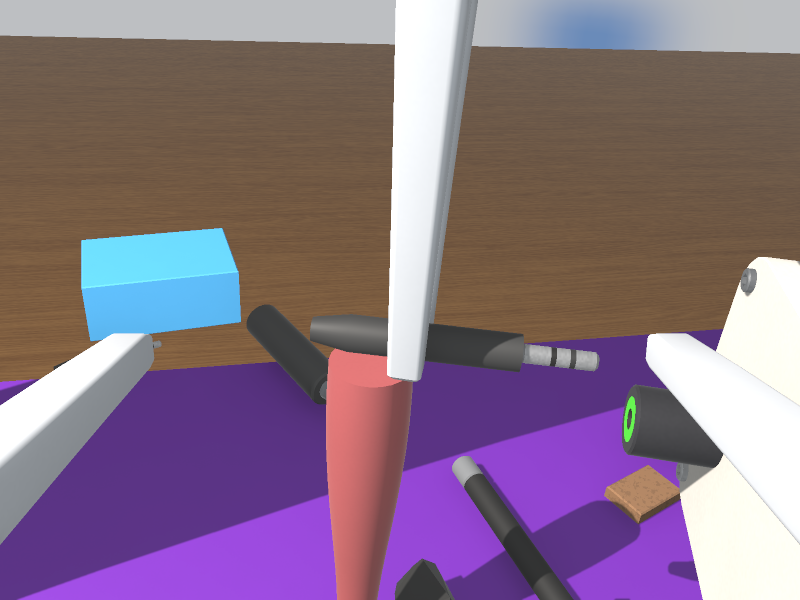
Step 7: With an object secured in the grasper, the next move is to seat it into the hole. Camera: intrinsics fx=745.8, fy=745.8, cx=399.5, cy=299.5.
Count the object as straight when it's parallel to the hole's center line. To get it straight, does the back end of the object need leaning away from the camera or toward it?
Away from the camera

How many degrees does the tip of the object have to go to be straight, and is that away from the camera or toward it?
3°, toward the camera

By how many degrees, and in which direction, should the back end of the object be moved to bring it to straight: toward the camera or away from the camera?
3°, away from the camera

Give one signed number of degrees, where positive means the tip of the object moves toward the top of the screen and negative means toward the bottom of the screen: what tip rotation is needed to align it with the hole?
-2

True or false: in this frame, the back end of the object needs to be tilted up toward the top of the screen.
True

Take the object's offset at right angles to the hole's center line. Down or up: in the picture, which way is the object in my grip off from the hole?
up

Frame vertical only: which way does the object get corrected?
Toward the bottom

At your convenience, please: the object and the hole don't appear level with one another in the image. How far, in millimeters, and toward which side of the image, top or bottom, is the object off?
Toward the top, 9 mm
